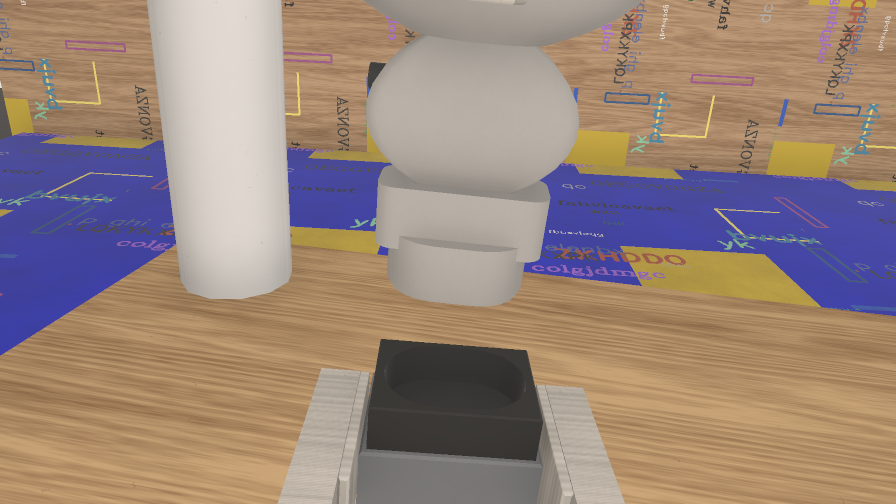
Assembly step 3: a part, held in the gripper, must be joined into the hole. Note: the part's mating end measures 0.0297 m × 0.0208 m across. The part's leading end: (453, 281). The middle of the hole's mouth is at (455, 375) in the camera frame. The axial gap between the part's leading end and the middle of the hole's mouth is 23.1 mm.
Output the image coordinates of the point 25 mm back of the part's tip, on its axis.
(465, 174)
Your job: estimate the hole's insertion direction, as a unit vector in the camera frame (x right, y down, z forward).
[-0.09, 0.92, 0.39]
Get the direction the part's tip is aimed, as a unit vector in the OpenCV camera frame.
[-0.09, 0.89, 0.44]
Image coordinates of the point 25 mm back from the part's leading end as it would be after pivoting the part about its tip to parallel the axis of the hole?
(465, 172)
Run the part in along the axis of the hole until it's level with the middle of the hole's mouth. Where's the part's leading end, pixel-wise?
(444, 369)
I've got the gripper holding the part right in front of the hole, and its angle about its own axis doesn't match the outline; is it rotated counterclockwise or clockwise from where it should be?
It's rotated 3° clockwise from where it should be.
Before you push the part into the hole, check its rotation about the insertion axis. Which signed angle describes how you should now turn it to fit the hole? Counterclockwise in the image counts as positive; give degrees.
+3°
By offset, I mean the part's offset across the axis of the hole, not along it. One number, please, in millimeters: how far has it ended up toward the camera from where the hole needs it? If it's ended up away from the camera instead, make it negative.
-2.1 mm
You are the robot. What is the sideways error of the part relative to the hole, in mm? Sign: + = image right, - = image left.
-2.8 mm
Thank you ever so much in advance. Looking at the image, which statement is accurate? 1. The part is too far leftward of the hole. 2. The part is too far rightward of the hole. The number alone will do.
1
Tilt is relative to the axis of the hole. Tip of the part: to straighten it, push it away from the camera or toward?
Toward
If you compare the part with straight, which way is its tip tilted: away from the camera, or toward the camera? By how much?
Away from the camera, 3 degrees
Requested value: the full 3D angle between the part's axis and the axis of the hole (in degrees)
3
